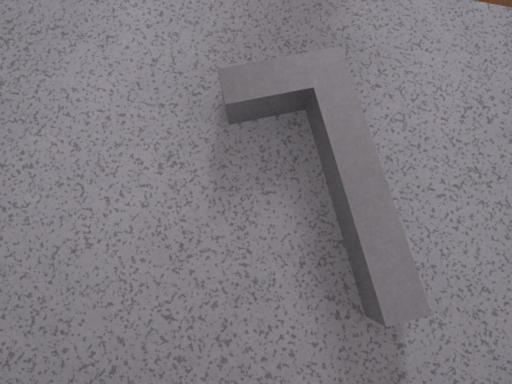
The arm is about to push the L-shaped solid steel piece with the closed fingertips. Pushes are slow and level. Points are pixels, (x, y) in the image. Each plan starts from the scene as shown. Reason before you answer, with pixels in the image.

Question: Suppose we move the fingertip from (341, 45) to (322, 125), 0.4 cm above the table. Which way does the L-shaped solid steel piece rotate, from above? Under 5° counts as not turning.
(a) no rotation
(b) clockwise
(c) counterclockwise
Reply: Center of mass: (329, 154)
Looking along the push, its line passes 0.7 cm right of the center of mass.
Pushing on the right turns it counterclockwise.
Answer: c

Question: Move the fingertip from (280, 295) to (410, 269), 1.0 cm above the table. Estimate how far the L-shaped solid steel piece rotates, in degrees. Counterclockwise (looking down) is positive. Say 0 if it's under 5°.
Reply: Center of mass: (329, 154)
Looking along the push, its line passes 7.9 cm right of the center of mass.
Pushing on the right turns it counterclockwise.
Answer: 21
